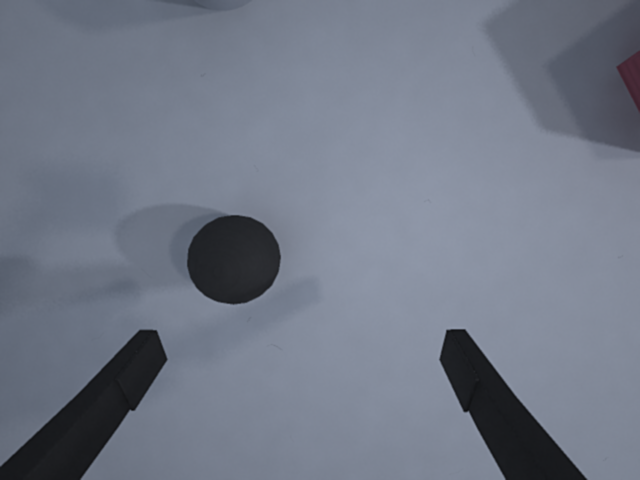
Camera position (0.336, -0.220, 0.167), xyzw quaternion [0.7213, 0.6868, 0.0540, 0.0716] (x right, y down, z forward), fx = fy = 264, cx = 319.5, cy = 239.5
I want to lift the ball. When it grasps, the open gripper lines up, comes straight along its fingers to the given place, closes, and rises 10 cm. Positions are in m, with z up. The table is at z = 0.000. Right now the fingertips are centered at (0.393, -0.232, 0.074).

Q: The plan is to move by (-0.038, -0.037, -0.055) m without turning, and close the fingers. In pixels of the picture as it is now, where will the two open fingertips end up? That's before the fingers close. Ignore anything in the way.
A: (147, 231) and (336, 229)

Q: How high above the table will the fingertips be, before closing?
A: 0.019 m

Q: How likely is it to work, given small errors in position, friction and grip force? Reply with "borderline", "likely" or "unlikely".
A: likely
